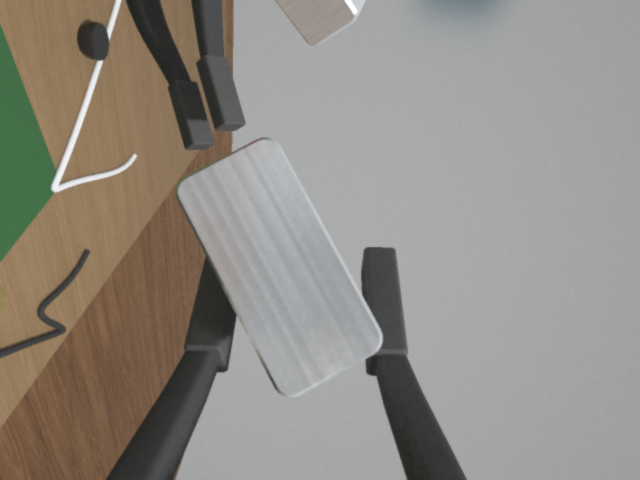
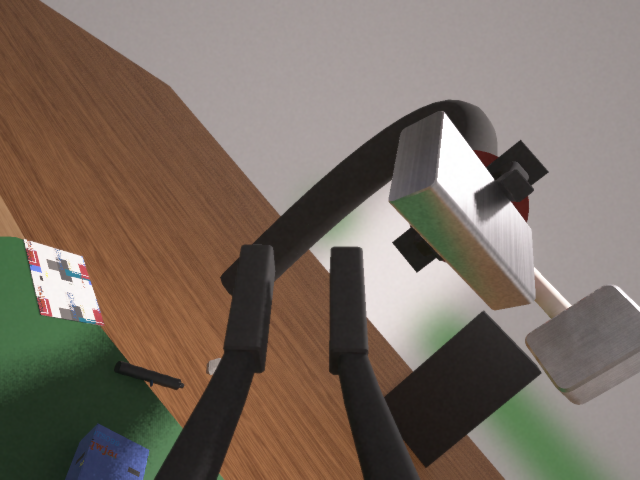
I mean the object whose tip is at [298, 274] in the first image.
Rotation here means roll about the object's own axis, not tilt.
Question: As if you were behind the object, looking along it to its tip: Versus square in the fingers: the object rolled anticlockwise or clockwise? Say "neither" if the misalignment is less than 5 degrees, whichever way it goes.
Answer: Anticlockwise
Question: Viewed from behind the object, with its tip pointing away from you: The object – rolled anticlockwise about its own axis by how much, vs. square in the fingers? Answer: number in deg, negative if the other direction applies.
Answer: 30
